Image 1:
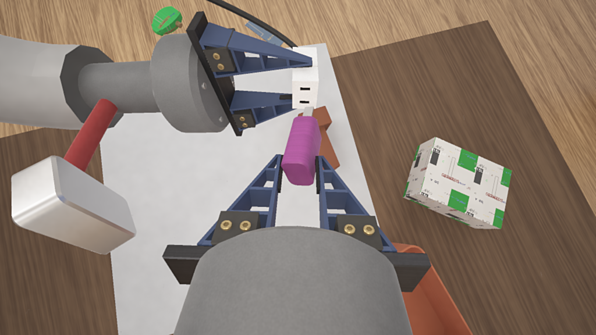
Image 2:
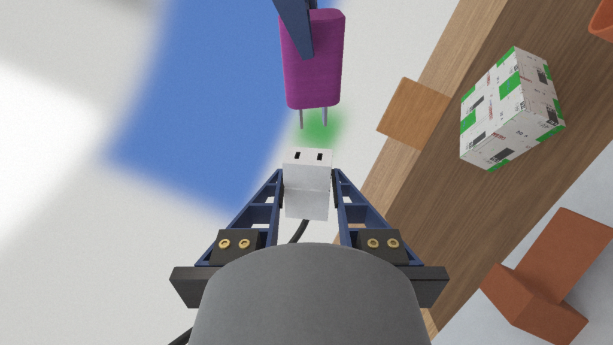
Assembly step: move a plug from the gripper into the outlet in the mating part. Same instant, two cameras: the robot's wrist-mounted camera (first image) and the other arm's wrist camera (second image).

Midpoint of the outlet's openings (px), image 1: [304, 95]
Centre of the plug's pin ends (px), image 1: [311, 113]
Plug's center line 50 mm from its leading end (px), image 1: [298, 171]
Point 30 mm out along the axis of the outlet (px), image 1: [305, 125]
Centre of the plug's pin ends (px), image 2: [312, 124]
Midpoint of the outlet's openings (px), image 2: [308, 155]
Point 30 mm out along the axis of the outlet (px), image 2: [309, 104]
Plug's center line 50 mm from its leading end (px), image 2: [311, 22]
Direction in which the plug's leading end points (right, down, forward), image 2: [0.03, 0.70, 0.71]
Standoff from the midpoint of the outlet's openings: 17.0 mm
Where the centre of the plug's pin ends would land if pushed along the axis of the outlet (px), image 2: [312, 152]
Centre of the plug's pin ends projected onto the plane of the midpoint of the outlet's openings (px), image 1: [310, 97]

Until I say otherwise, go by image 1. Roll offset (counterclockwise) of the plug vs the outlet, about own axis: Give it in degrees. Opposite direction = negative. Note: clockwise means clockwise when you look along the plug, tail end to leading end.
15

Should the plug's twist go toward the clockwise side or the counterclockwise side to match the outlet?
clockwise

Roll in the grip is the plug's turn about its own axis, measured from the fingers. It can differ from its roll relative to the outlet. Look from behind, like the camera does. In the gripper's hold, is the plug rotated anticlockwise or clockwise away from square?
It's rotated anticlockwise by 15 degrees.

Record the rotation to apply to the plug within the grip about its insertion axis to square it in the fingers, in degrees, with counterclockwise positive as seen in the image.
-15°

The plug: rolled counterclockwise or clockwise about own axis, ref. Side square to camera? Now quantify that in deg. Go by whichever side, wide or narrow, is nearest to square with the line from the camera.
Counterclockwise, 21°

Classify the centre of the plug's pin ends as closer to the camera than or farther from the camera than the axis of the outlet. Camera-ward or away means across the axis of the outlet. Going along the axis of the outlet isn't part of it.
Farther

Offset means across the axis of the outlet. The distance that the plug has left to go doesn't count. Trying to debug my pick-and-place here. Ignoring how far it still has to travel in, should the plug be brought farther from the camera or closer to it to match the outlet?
Closer

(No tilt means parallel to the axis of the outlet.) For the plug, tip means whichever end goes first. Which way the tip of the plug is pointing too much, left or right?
It points too much to the right.

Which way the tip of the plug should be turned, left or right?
It should be turned to the left.

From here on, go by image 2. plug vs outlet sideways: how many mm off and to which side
2.1 mm, right

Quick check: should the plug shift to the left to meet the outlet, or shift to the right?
It should shift to the left.
